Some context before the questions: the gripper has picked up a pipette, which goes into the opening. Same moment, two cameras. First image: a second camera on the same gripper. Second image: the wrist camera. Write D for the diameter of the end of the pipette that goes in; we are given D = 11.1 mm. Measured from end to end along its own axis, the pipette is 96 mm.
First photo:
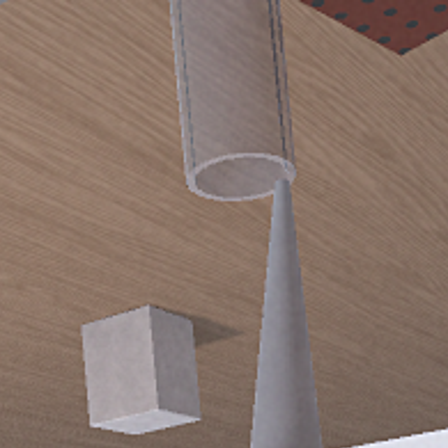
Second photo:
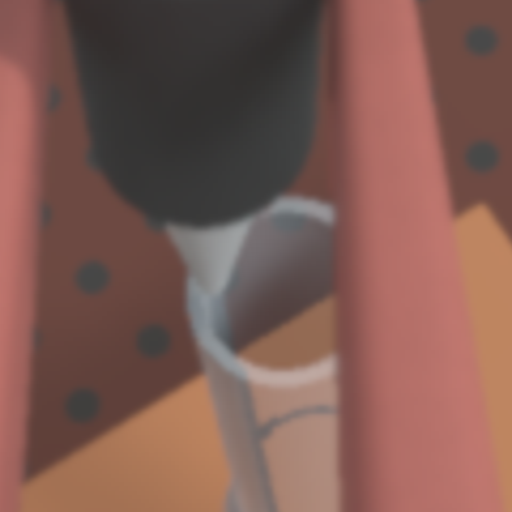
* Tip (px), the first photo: (282, 183)
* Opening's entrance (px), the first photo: (241, 178)
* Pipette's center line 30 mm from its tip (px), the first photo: (285, 375)
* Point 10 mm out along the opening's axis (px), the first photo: (247, 245)
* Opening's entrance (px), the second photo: (285, 289)
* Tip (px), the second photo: (212, 282)
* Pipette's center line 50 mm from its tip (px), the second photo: (201, 103)
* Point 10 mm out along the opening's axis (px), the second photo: (275, 240)
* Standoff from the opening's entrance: 1.2 mm
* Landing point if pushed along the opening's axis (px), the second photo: (213, 287)
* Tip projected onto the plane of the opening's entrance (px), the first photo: (281, 175)

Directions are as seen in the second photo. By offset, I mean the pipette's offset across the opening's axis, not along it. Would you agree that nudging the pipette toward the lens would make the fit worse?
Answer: No

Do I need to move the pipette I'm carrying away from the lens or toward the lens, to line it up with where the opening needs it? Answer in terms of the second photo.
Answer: I need to move it toward the lens.

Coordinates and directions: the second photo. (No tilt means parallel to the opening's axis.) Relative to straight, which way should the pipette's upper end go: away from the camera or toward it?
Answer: Its upper end should go away from the camera.

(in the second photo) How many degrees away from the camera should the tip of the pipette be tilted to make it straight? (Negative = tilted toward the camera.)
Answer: -10°

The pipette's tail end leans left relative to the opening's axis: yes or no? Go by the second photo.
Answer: No

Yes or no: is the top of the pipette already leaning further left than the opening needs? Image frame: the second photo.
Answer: no
